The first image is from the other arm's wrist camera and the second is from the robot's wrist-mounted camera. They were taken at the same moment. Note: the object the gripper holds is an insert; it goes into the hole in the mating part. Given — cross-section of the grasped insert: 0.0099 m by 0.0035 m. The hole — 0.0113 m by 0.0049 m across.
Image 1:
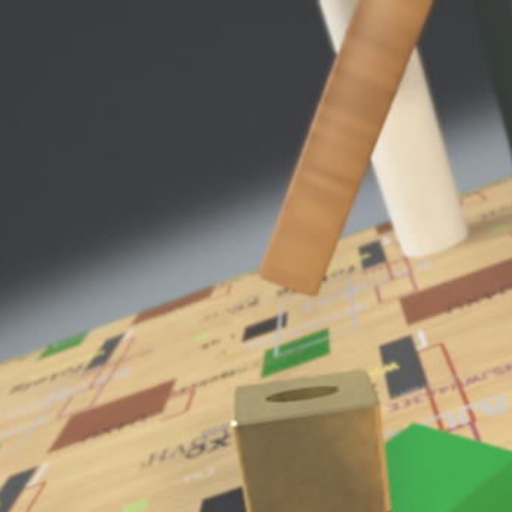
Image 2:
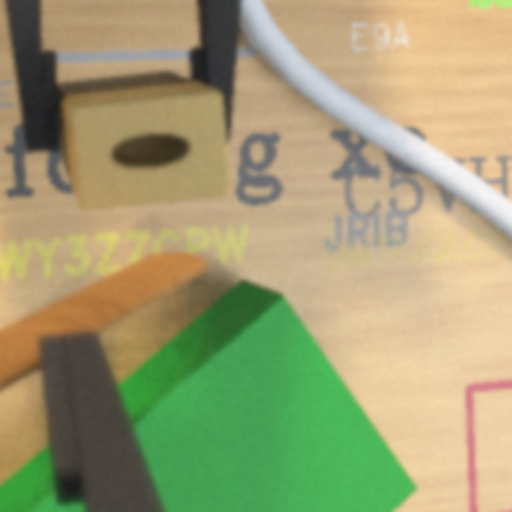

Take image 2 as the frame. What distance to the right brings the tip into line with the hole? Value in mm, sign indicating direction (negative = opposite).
-1.3
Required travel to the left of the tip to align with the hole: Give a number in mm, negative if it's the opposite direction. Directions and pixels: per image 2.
1.3
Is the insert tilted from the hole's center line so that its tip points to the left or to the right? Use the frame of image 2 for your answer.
Right
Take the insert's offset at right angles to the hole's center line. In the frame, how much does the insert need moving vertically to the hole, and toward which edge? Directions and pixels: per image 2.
13.2 mm, toward the top edge
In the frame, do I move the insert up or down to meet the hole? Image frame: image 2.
up
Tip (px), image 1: (287, 286)
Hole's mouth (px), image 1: (303, 394)
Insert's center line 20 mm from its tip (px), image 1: (333, 163)
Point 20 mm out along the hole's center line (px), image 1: (284, 261)
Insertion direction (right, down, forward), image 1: [0.10, 0.92, 0.39]
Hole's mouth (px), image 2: (150, 151)
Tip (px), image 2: (172, 265)
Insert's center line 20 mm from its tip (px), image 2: (112, 298)
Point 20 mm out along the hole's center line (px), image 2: (169, 169)
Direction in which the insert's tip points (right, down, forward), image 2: [0.45, -0.02, 0.90]
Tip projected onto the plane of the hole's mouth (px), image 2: (160, 246)
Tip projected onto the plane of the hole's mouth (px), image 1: (298, 364)
